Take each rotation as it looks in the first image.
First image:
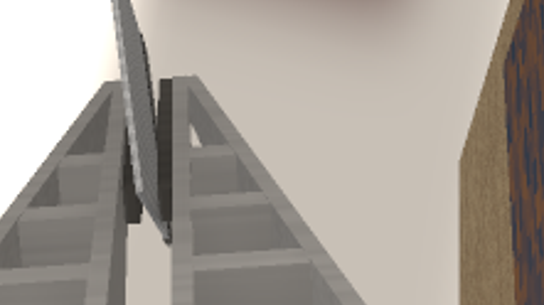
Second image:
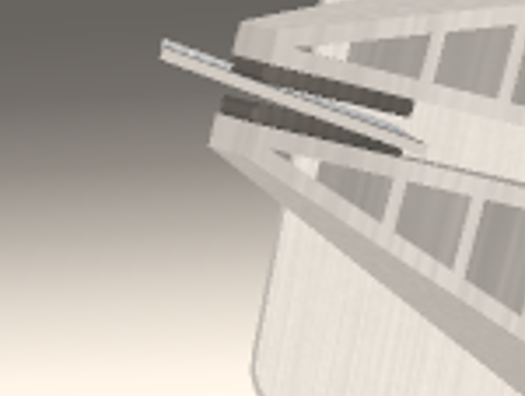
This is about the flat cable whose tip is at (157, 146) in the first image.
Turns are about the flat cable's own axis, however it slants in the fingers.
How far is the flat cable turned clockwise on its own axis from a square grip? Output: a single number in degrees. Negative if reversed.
-6
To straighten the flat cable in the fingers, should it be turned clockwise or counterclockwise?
clockwise
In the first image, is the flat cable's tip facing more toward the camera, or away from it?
away
